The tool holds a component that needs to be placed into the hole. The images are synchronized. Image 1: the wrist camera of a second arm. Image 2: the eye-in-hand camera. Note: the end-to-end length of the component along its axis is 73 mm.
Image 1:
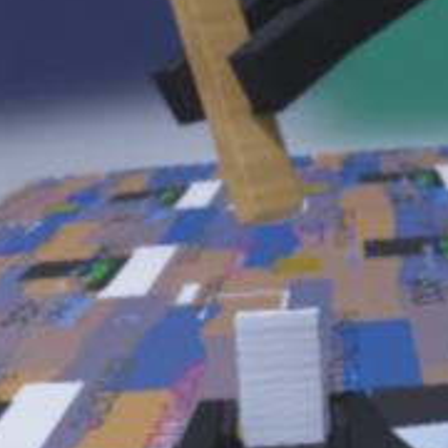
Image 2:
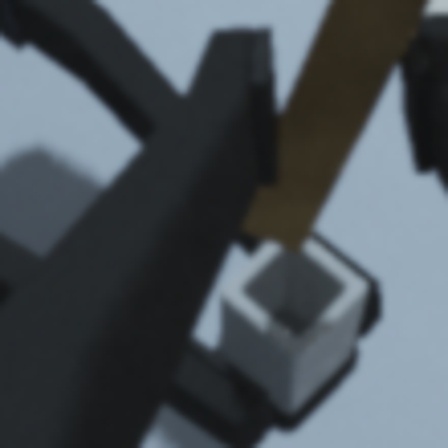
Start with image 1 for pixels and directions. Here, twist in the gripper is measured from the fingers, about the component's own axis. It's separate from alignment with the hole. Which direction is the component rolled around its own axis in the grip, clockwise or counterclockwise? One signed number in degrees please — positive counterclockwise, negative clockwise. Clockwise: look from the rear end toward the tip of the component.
-20

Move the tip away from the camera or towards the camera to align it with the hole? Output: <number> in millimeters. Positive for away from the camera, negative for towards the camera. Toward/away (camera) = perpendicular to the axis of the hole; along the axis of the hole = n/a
5.0

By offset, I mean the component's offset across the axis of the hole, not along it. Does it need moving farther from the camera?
Yes.

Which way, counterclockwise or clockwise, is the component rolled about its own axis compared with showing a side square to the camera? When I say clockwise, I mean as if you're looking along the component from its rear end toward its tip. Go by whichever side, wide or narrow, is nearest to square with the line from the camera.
Counterclockwise

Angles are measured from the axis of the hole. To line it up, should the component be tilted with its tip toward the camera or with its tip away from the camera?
Tilt it 5° with its tip away from the camera.

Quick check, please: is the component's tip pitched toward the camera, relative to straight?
Yes

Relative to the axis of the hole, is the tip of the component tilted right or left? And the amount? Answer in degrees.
13° right

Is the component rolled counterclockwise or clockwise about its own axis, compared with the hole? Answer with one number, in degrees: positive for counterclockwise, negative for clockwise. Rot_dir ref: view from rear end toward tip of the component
23

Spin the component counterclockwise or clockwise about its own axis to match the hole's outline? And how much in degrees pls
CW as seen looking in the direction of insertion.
23° clockwise
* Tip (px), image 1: (271, 215)
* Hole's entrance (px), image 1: (277, 311)
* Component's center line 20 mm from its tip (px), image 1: (244, 128)
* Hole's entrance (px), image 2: (294, 288)
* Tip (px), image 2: (277, 212)
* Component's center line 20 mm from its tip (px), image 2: (313, 135)
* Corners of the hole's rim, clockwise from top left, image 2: (237, 290), (291, 239), (350, 286), (297, 339)
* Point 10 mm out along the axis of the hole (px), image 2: (297, 262)
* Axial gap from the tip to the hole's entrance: 20.3 mm
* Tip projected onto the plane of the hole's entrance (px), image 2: (271, 269)
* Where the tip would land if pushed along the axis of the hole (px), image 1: (277, 311)

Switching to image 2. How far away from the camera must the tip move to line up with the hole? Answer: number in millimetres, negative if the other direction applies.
-2.9
